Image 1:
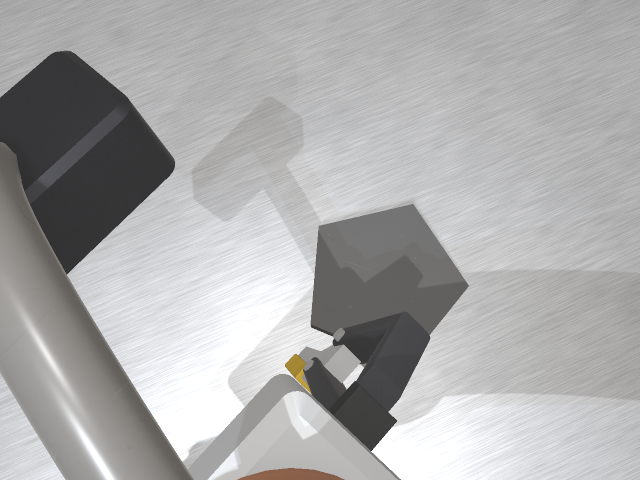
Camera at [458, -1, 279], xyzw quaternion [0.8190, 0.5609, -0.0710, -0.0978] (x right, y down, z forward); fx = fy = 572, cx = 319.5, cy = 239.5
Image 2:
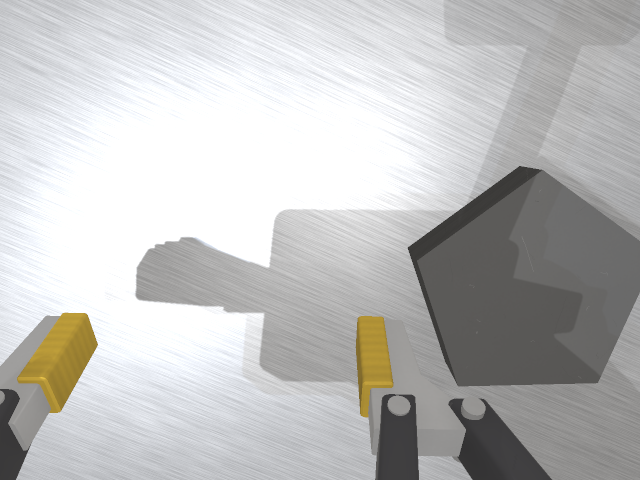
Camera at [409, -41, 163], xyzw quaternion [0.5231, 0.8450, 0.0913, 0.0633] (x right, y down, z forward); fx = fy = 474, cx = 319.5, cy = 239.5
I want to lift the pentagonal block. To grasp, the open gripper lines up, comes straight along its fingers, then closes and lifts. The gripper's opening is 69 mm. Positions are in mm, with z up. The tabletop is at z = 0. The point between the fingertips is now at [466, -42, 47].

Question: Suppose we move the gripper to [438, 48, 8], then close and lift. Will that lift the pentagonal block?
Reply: Yes.
